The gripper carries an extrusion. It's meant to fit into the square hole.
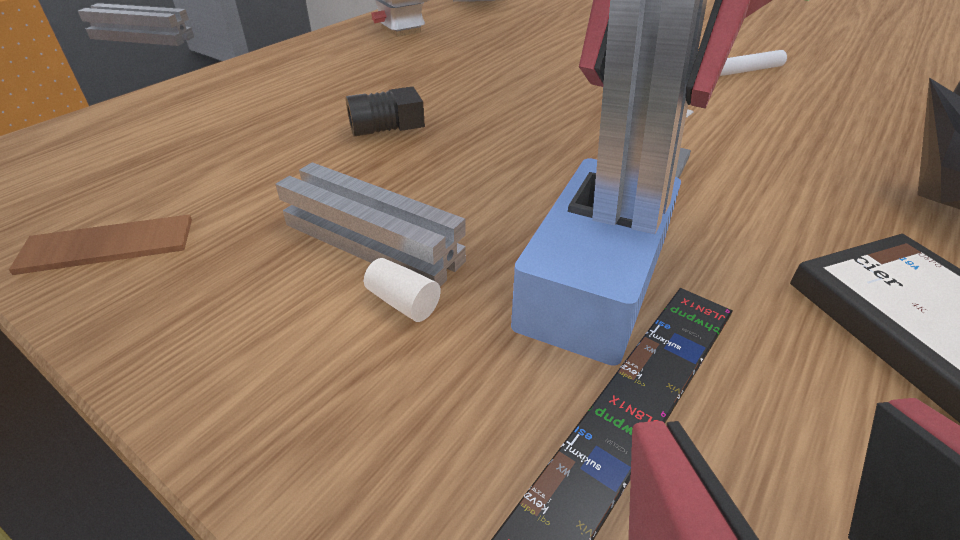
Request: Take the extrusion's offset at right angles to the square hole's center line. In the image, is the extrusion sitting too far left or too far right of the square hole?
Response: Right
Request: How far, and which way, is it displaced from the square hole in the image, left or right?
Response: 7.0 mm right
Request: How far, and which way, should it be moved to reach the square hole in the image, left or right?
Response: 7.0 mm left
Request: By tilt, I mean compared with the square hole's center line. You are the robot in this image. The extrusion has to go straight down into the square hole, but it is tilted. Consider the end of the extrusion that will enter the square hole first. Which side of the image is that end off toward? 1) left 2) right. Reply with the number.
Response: 2
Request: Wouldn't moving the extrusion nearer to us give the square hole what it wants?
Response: No
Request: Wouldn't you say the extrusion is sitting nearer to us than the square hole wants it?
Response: Yes
